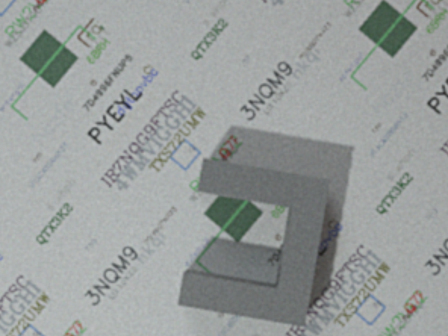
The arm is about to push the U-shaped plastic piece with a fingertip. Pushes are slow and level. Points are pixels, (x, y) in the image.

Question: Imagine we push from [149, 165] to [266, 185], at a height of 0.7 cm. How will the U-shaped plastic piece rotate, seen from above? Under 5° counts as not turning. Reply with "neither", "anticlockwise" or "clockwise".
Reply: clockwise
